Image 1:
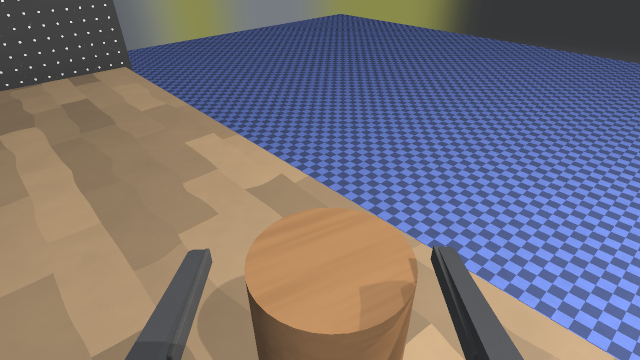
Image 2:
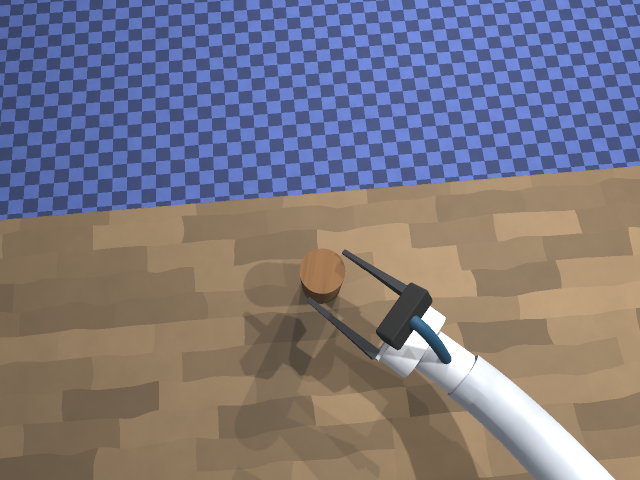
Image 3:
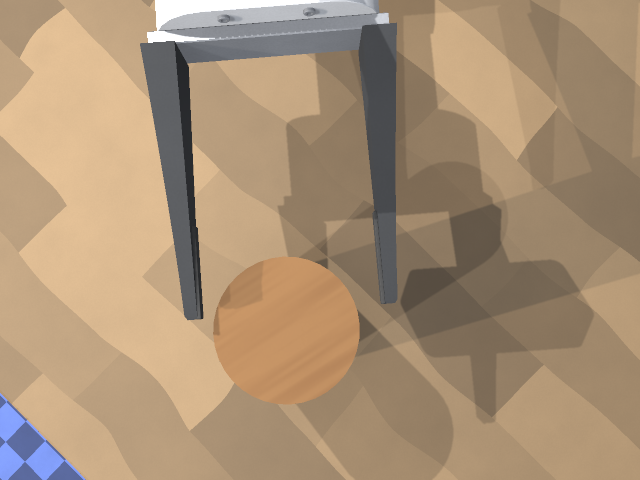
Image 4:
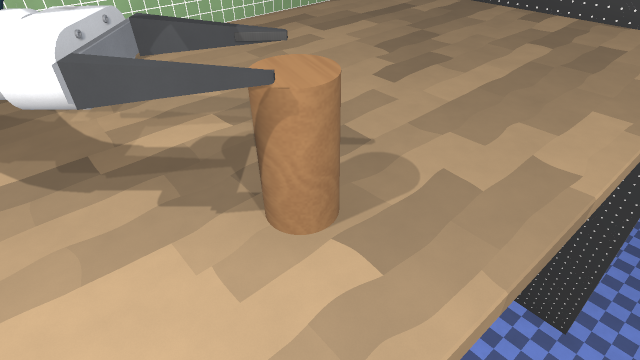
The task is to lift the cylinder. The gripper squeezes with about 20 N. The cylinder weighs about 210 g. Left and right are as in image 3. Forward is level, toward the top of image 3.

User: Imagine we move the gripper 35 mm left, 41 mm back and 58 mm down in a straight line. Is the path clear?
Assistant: No
